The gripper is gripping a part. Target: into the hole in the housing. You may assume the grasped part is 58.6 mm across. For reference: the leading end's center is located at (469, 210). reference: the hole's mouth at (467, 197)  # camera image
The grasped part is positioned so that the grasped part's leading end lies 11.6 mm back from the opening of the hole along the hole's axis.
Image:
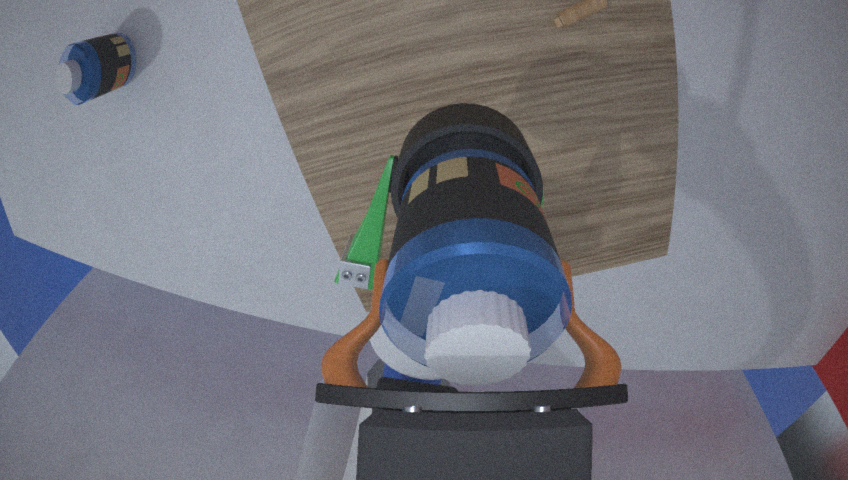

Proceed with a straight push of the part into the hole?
Yes. It's lined up and straight, so slide it straight in.
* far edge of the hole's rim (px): (471, 248)
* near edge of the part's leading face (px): (464, 151)
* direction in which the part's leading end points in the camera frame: [0.07, -0.59, 0.81]
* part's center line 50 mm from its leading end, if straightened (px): (474, 291)
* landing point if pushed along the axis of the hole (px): (468, 196)
